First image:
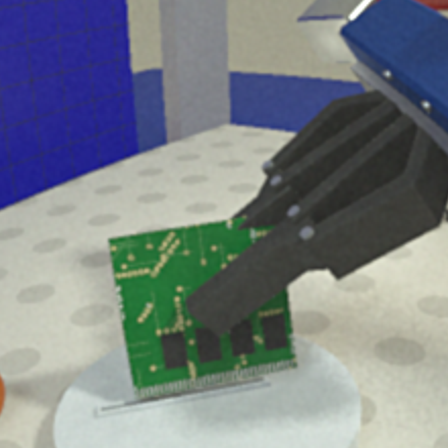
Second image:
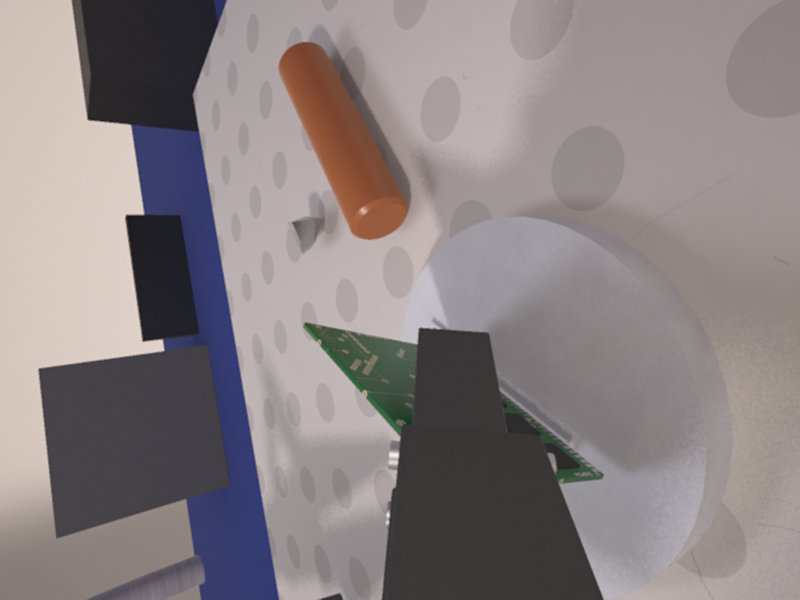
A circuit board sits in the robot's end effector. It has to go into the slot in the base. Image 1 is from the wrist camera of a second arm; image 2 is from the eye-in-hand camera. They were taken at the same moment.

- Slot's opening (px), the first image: (183, 393)
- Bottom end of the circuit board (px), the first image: (217, 382)
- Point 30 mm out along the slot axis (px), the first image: (174, 331)
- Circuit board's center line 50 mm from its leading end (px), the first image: (200, 263)
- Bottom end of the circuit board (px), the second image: (514, 405)
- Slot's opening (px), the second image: (491, 377)
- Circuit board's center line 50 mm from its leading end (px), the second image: (408, 395)
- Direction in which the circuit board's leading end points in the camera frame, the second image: [0.71, 0.20, 0.67]
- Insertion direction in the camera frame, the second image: [0.81, -0.09, 0.58]
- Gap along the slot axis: 2.9 mm
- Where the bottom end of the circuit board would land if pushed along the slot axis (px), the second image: (520, 403)
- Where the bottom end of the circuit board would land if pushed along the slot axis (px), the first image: (217, 388)
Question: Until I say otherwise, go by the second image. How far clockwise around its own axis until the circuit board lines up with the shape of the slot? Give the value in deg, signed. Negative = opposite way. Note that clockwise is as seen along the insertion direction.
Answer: 1
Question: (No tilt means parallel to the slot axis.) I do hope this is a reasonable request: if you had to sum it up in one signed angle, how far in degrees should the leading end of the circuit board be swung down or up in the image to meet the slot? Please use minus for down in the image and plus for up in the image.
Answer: +13°
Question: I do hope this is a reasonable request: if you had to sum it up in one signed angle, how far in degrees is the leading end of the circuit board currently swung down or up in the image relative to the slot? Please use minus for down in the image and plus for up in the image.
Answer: -13°
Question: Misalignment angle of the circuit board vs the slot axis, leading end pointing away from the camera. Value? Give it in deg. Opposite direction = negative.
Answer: 13
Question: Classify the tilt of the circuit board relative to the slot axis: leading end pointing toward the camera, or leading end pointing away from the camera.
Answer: Away
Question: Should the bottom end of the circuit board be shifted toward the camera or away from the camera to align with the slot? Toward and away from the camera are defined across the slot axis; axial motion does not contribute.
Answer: Away
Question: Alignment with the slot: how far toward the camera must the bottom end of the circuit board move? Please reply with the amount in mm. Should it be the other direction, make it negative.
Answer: -9.7
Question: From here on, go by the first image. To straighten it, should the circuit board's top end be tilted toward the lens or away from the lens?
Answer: Toward the lens, 18 degrees.
